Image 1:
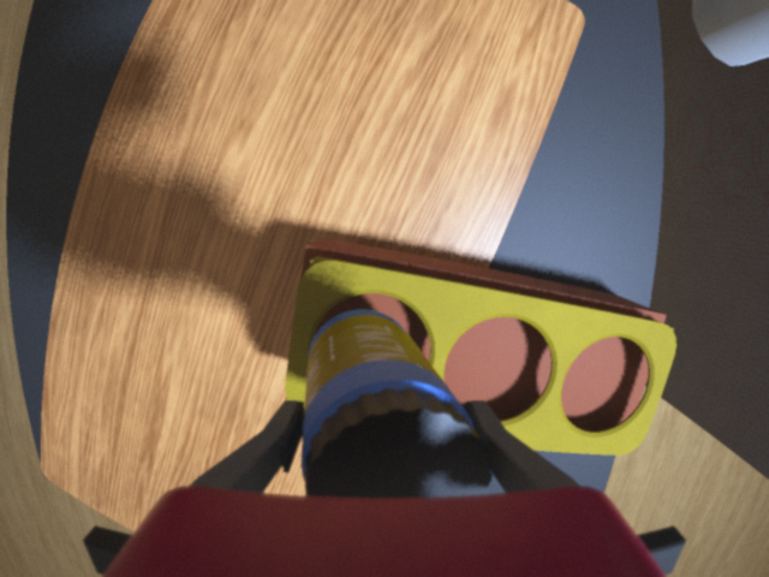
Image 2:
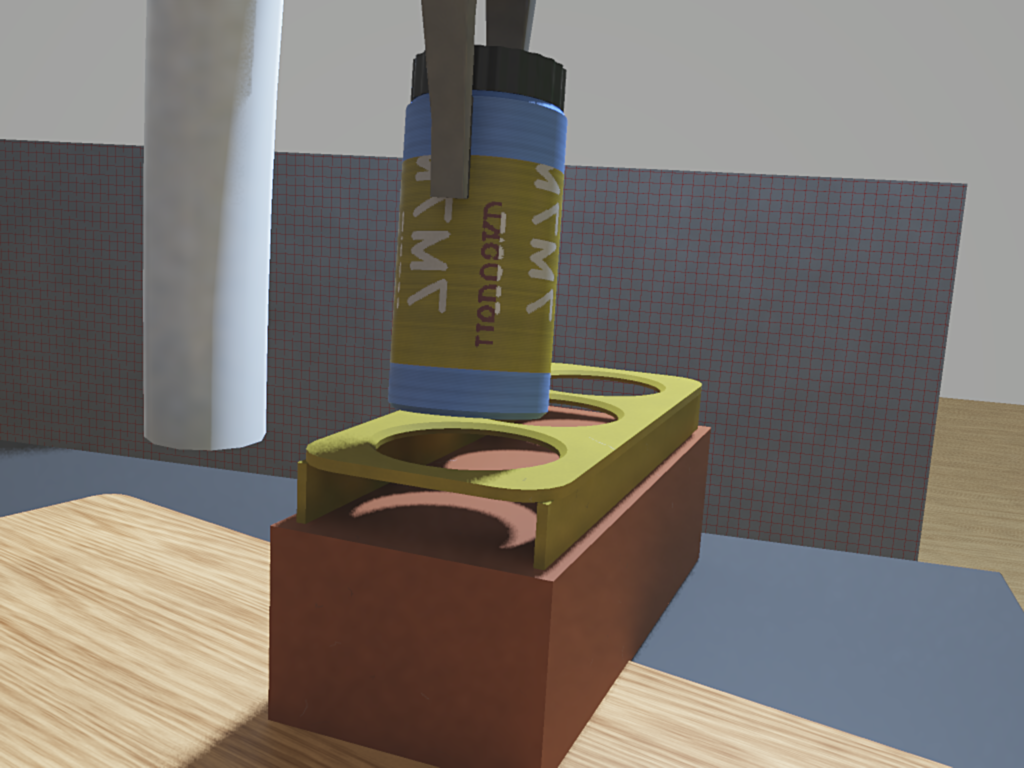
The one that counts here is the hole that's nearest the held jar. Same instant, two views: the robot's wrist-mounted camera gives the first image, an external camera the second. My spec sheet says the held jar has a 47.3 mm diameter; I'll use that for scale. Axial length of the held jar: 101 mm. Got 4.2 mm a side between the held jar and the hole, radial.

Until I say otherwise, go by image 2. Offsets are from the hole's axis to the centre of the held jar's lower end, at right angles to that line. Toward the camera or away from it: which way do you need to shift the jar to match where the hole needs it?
Away

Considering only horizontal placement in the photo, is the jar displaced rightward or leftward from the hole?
It's displaced leftward.

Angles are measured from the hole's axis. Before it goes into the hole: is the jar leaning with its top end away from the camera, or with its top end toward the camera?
away

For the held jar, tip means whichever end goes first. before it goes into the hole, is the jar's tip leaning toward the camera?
yes

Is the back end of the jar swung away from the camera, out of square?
Yes
